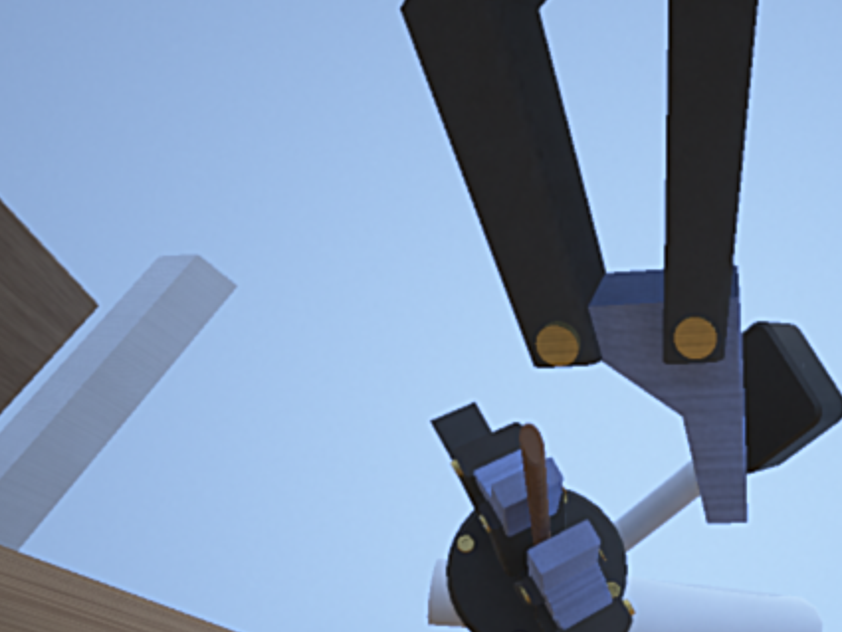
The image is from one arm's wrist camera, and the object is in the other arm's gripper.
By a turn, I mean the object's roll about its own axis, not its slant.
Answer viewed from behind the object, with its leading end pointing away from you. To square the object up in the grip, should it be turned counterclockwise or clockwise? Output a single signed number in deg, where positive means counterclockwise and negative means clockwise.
-17.3
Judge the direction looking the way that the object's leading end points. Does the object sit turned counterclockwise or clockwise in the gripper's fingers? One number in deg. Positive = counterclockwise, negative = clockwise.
17.3
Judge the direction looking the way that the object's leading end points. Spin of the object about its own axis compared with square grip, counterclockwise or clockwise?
counterclockwise
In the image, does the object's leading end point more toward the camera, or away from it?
toward
